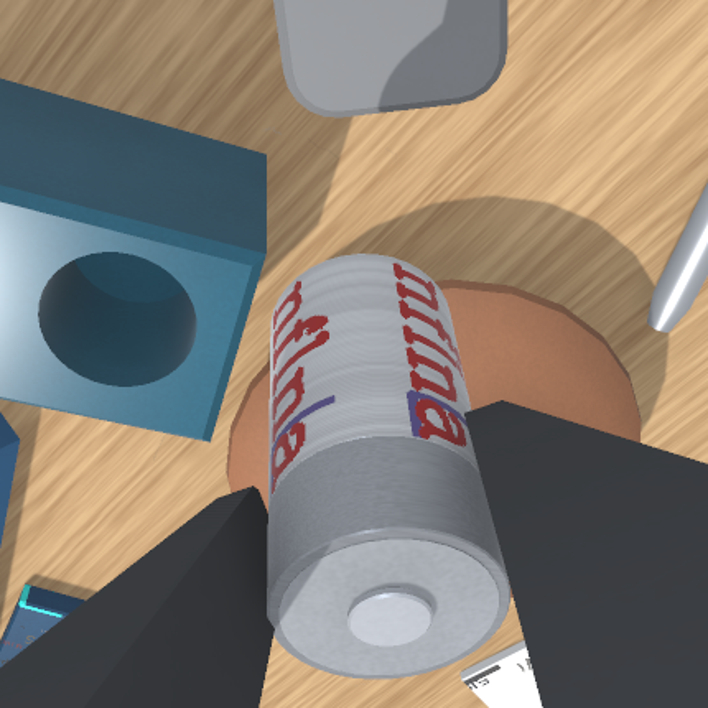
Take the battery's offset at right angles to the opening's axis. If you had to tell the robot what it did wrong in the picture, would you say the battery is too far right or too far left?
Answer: I'd say it's too far right.
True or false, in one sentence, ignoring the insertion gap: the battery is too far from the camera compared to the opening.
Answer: False, it is not too far from the camera.
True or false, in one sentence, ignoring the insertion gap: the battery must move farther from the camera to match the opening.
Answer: True, it must move farther from the camera.
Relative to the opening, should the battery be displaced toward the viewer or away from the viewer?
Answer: Away from the viewer
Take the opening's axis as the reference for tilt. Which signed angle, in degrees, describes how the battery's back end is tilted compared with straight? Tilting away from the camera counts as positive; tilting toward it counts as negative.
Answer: +6°
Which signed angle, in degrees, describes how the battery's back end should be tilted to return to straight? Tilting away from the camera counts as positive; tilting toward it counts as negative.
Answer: -6°
